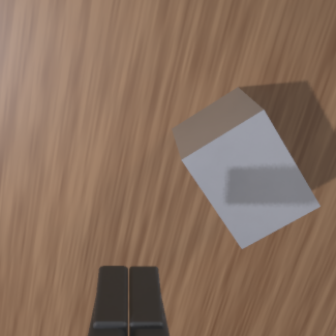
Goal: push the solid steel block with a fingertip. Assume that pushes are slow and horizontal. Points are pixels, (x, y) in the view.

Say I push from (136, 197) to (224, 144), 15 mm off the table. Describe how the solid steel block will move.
It slides, and turns clockwise by about 35° (seen from above).
